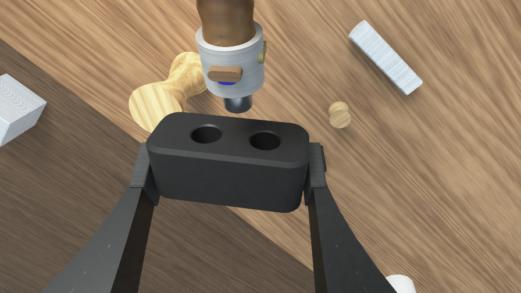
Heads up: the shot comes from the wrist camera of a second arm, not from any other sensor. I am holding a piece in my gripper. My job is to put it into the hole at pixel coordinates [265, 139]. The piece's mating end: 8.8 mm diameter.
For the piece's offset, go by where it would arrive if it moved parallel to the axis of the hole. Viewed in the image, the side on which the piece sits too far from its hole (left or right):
Left
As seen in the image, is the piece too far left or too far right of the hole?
Too far left
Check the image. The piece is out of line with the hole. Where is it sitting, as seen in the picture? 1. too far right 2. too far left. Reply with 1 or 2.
2
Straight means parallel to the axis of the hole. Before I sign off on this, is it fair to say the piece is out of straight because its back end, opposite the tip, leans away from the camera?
No
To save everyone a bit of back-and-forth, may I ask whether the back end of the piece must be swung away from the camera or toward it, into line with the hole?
Away
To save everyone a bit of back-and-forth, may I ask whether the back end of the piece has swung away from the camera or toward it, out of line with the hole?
Toward
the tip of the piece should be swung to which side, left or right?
left
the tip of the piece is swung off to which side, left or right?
right
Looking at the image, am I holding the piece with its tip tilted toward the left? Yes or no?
No
